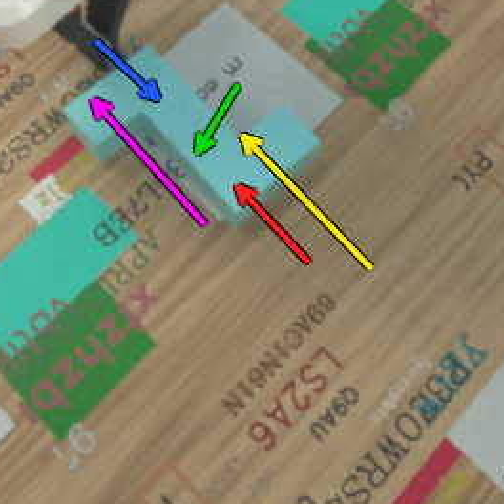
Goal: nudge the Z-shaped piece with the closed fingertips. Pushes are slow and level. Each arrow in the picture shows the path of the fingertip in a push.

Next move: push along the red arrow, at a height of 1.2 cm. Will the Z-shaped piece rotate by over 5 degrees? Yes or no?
No
